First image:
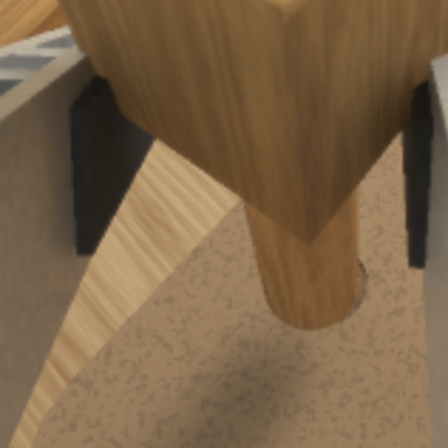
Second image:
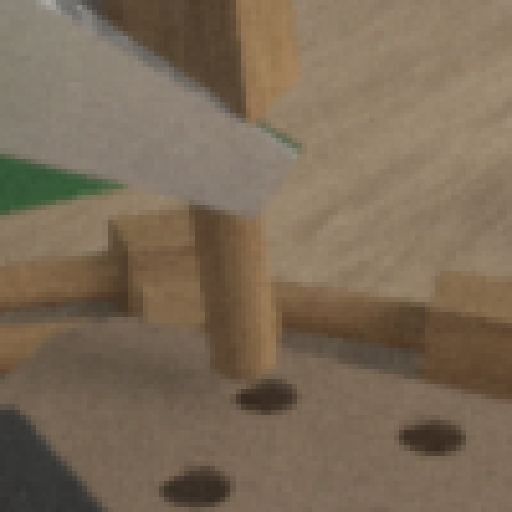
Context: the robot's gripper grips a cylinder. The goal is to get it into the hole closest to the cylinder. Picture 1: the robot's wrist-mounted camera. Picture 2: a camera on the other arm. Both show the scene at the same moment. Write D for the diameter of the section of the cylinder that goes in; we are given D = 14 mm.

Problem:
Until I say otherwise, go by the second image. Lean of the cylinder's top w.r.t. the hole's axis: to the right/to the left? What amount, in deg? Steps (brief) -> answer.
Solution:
Leading end at (245, 367)
50 mm back along its center line: (218, 147)
If it were straight, that would be at (253, 144)
The difference has a component of 35.1 px to the left
At about 5.21 px/mm, that's 35.1 / 5.21 = 6.7 mm
Its top leans asin(6.7 / 50) = 8° that way, so its leading end points to the right
Answer: left, 8 degrees
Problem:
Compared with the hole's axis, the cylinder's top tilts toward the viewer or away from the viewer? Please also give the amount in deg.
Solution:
toward, 1 degree
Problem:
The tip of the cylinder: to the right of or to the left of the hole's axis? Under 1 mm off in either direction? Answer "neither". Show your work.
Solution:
Leading end at (245, 367), hole at (264, 395)
Gap along the axis ≈ 6.6 mm
Pushed straight in, it lands at (244, 394)
Its miss has a component of 20.3 px to the left
Scale that way ≈ 4.73 px/mm
Offset = 20.3 / 4.73 = 4.3 mm
Answer: left
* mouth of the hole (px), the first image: (321, 282)
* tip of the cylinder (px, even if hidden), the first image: (311, 286)
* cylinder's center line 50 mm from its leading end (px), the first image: (292, 122)
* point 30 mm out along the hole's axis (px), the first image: (317, 173)
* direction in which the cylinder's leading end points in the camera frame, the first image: [-0.01, 0.58, 0.82]
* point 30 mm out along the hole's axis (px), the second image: (270, 268)
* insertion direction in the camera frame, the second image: [-0.02, 0.82, 0.57]
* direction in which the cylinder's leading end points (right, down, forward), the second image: [0.11, 0.81, 0.58]
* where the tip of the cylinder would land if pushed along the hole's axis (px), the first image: (313, 307)
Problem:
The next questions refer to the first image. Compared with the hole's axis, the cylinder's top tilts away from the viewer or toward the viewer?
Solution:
toward
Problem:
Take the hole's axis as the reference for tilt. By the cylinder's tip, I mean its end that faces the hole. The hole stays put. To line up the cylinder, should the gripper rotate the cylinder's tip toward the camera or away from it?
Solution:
Rotate the tip 8° toward the camera.
